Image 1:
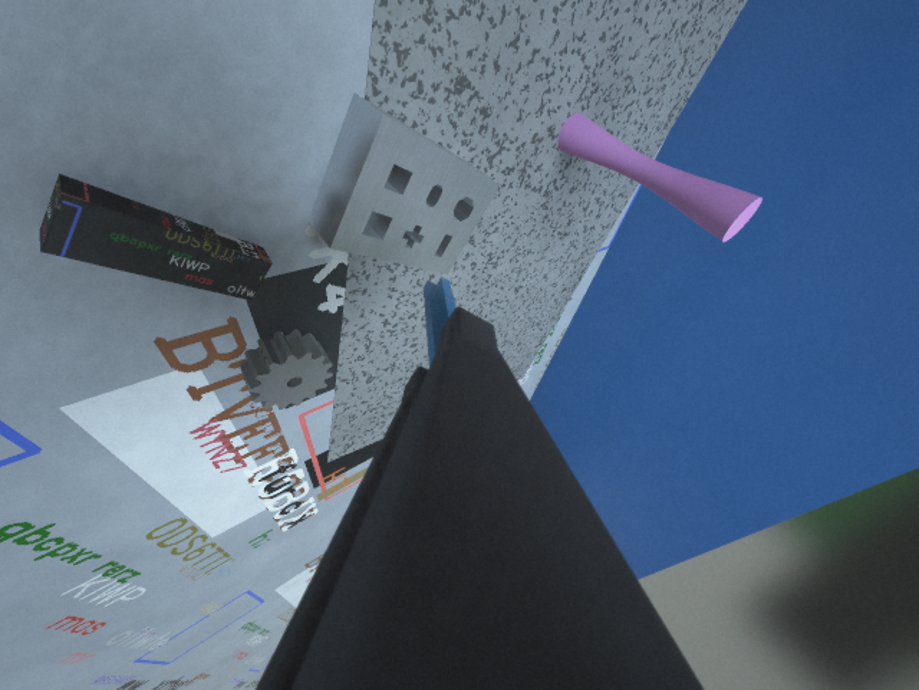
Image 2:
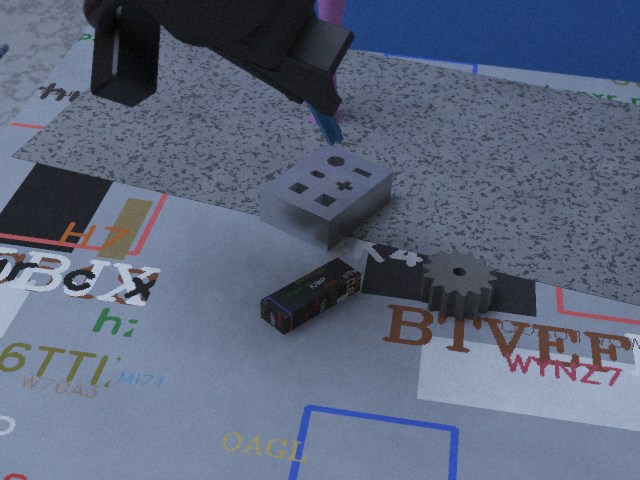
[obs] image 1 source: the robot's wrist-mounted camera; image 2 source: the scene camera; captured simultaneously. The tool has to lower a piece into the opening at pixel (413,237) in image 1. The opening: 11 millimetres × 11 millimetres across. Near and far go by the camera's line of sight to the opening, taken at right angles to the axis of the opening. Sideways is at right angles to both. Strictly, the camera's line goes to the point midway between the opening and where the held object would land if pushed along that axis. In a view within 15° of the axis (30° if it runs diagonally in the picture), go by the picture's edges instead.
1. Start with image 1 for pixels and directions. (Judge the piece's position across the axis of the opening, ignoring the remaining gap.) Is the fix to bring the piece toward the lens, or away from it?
Away from the lens, 14.4 mm.
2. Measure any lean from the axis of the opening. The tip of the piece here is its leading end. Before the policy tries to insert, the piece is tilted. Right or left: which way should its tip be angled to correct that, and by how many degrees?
Left, 14 degrees
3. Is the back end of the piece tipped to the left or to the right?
left
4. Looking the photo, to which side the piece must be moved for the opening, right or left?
Right
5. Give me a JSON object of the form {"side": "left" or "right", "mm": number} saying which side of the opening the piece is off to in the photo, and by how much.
{"side": "left", "mm": 7.7}
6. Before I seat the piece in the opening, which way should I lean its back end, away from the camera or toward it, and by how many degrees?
Away from the camera, by 31 degrees.
